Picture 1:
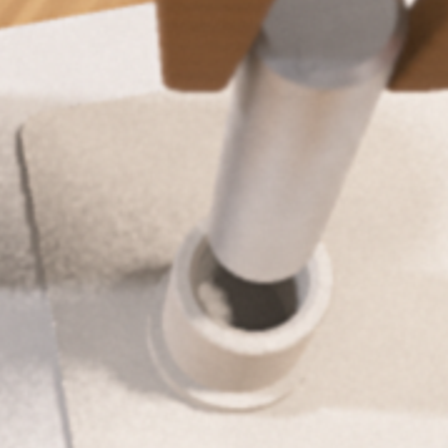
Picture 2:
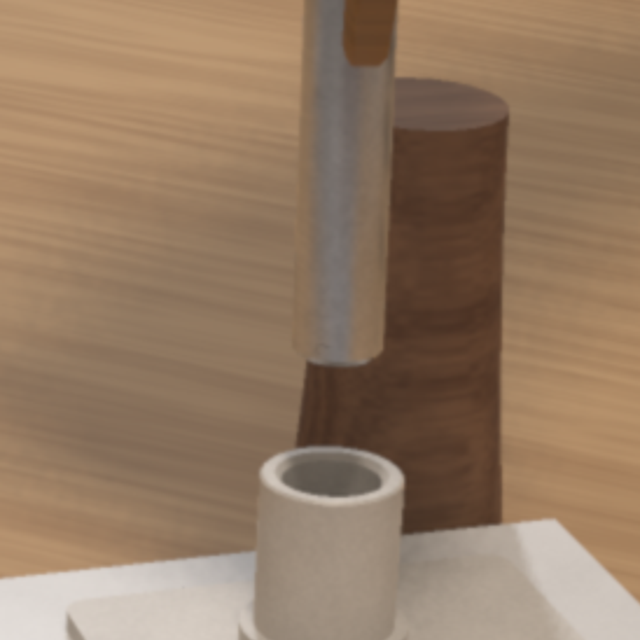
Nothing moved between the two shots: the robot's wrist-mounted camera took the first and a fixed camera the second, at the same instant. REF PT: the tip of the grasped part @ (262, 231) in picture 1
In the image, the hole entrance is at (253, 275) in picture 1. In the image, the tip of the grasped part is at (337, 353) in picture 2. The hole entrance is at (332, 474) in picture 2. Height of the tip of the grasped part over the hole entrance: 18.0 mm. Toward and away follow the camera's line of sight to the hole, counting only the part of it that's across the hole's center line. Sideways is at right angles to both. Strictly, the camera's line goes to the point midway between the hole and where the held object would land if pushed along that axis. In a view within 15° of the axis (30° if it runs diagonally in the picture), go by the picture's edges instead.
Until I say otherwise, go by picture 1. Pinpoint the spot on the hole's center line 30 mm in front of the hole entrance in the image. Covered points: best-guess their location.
(285, 196)
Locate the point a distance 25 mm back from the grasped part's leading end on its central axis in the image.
(285, 154)
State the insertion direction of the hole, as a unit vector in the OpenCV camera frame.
[0.12, 0.27, 0.95]
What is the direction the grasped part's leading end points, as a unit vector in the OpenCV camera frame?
[0.14, 0.27, 0.95]
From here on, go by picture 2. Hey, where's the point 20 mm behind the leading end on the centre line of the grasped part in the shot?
(342, 216)
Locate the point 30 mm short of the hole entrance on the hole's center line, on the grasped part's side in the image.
(343, 275)
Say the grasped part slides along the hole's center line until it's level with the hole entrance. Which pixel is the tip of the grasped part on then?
(330, 471)
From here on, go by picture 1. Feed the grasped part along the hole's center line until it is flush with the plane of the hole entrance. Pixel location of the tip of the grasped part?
(245, 276)
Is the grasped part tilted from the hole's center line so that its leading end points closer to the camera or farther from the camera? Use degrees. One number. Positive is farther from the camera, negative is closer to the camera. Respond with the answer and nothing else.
1
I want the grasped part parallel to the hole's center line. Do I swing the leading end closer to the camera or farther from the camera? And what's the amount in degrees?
1° closer
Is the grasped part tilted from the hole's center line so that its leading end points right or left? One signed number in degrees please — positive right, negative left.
1
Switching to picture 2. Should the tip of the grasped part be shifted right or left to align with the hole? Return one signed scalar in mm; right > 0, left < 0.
0.2
